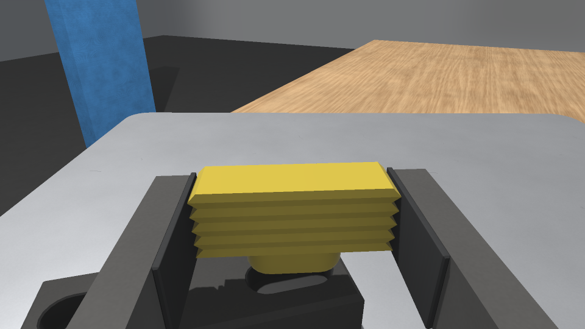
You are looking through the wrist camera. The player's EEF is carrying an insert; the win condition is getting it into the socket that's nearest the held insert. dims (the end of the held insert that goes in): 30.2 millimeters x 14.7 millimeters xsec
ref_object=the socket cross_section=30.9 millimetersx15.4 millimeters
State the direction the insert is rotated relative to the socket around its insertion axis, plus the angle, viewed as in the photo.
clockwise, 11°
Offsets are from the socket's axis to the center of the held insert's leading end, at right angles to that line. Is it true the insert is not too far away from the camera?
Yes
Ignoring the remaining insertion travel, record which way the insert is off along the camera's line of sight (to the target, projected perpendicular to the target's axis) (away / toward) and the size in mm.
Toward, 5.9 mm
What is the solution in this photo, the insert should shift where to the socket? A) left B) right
A
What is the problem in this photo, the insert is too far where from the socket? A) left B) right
B
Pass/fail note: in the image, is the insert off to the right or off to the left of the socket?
Off to the right
